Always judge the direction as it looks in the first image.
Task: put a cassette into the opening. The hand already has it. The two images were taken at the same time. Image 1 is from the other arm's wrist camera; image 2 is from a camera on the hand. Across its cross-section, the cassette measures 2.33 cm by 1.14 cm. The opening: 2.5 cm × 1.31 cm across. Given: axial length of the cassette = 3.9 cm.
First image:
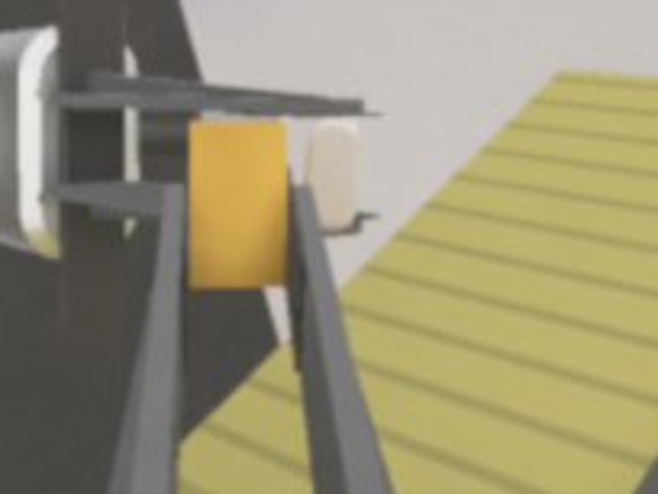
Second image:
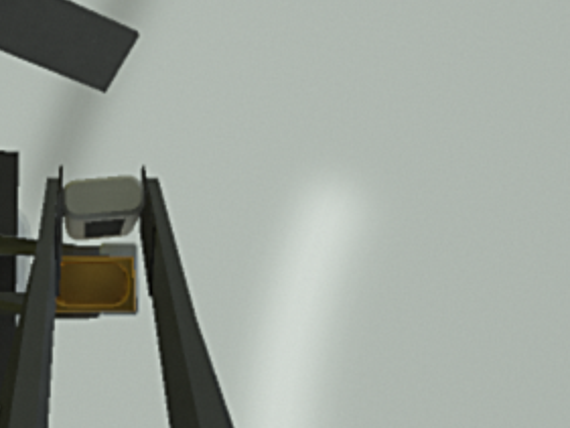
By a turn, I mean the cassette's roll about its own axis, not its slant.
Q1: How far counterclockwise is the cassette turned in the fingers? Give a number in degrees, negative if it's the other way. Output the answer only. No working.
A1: -6
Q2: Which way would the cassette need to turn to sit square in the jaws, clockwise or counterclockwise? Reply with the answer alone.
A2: counterclockwise
